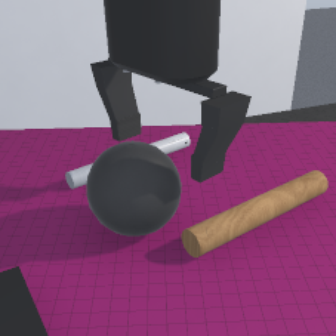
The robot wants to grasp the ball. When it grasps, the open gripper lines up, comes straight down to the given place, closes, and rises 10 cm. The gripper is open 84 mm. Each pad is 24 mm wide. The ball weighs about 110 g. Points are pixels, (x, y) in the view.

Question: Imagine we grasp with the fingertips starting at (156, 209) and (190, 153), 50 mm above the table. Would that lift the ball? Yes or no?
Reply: No
